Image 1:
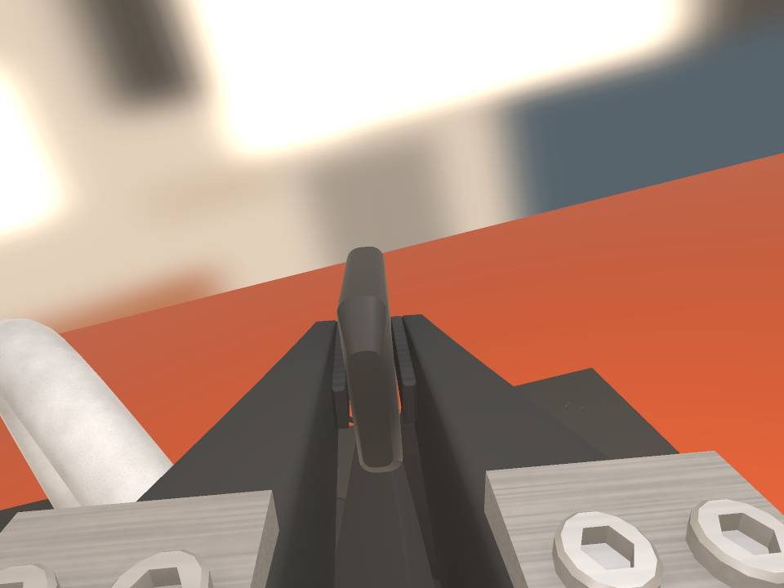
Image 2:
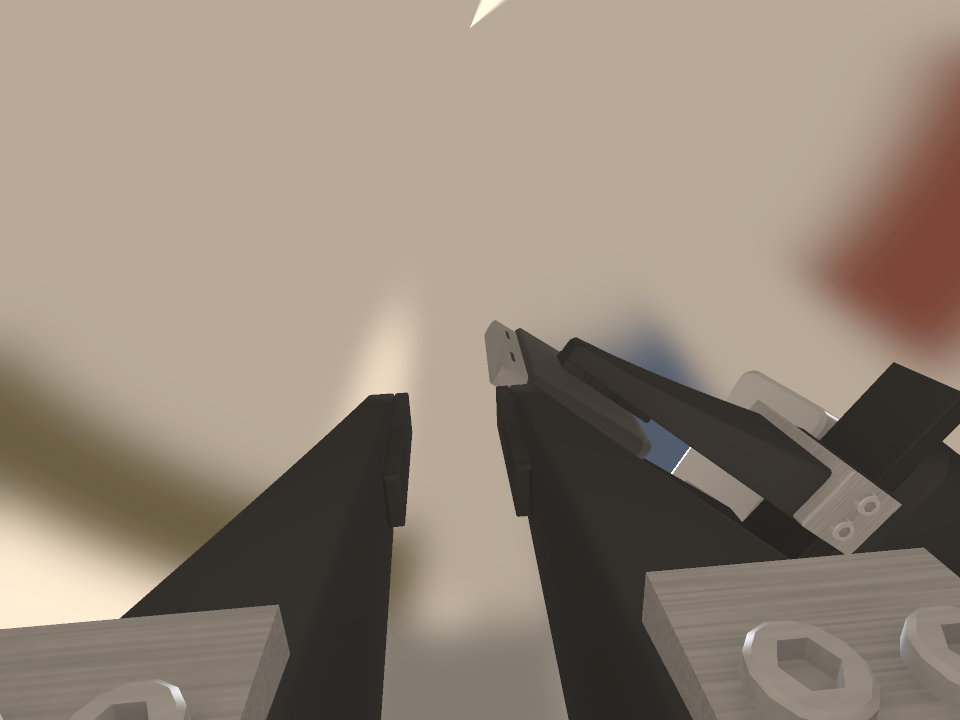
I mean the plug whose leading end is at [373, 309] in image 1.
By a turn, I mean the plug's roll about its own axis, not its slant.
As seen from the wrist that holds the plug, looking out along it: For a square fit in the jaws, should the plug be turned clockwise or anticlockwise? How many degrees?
3° clockwise

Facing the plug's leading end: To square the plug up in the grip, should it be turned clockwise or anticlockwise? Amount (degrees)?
3° anticlockwise

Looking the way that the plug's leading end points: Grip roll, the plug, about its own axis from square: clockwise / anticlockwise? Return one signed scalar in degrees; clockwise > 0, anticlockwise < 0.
-3

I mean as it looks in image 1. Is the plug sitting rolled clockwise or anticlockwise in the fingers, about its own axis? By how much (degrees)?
3° anticlockwise
